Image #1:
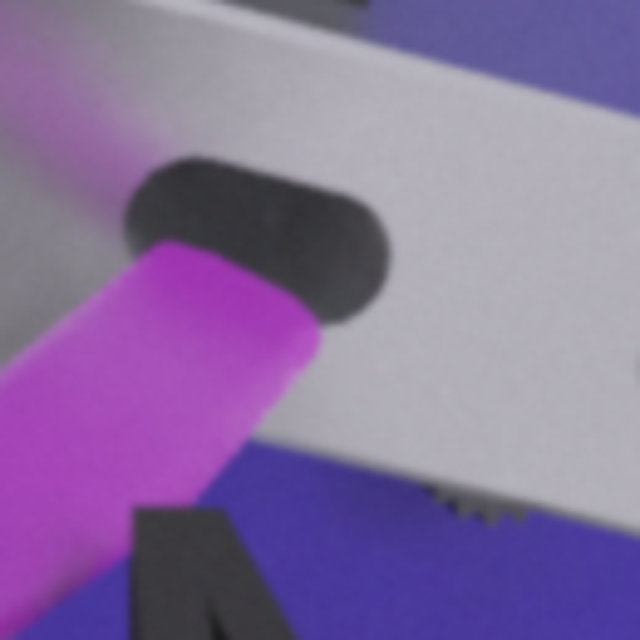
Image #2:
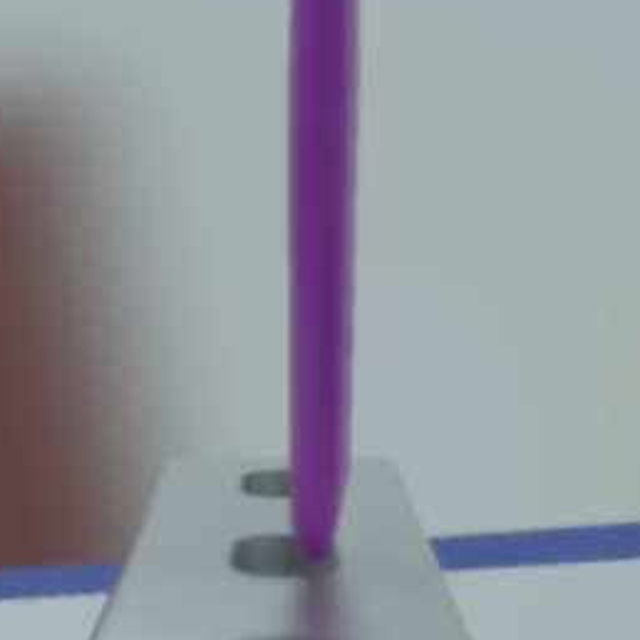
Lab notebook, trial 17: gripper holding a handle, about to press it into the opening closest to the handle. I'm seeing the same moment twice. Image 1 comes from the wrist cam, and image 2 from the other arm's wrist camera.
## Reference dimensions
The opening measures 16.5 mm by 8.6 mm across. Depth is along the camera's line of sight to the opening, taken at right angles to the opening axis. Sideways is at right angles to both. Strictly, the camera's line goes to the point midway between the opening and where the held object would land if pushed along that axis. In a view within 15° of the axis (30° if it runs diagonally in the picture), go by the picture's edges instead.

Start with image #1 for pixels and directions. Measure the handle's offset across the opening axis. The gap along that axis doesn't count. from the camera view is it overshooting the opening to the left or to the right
to the left
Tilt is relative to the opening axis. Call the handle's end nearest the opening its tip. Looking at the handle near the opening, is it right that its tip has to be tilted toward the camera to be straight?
Yes
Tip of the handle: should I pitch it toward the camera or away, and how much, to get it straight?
Toward, 12°
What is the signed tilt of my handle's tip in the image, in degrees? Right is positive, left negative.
15°
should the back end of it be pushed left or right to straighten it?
right
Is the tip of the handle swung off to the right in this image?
Yes.
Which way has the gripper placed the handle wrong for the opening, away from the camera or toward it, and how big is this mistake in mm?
Away from the camera, 2 mm.
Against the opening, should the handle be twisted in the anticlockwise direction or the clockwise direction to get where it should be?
anticlockwise
